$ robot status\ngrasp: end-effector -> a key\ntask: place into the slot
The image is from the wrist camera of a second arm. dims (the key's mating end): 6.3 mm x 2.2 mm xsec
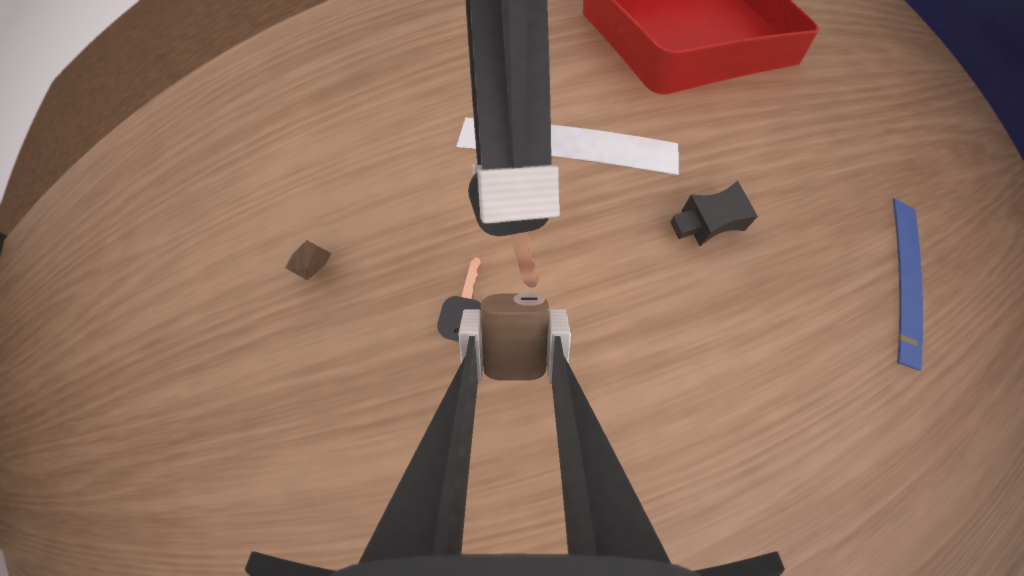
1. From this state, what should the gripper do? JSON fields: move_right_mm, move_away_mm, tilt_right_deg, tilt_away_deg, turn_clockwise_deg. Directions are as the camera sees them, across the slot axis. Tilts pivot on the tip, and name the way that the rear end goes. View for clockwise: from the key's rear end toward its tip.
{"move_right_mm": -1.3, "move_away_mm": -5.0, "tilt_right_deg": 12, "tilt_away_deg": 17, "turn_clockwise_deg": -3}
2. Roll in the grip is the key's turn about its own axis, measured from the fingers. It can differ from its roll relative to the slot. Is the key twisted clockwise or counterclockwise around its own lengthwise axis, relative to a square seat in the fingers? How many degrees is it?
Hard to tell from this view: probably between 30.0° clockwise and 0.0°. A closer look or another angle would help.
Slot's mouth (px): (529, 298)
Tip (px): (532, 285)
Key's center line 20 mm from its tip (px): (521, 245)
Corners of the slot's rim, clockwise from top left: (520, 297), (537, 297), (537, 300), (520, 300)
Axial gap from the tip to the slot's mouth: 3 mm
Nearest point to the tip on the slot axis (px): (529, 290)
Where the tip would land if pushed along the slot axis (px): (532, 293)
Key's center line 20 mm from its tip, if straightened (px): (533, 237)
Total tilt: 20.9°
